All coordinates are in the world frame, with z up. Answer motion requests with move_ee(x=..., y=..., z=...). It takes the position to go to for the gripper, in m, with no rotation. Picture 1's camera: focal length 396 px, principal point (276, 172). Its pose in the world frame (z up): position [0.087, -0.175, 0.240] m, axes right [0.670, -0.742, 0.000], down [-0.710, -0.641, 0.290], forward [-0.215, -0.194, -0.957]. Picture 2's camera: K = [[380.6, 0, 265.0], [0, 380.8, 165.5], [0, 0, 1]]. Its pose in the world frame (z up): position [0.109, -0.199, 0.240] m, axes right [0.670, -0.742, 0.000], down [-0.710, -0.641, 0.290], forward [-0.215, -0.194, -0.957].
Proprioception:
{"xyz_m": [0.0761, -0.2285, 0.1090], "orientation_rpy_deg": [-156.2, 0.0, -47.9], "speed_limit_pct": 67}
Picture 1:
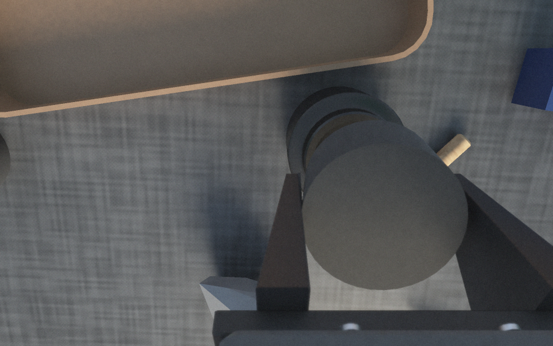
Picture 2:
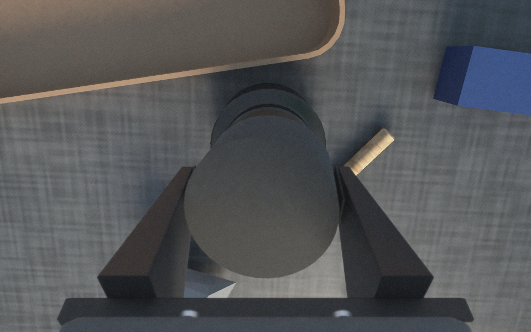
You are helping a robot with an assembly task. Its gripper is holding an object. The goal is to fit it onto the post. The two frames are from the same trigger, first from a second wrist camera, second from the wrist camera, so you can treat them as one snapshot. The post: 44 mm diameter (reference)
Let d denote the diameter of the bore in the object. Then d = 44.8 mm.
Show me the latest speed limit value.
67%
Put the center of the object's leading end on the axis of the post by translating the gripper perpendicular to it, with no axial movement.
move_ee(x=0.0760, y=-0.2286, z=0.1090)
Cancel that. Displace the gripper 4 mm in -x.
move_ee(x=0.0721, y=-0.2285, z=0.1090)
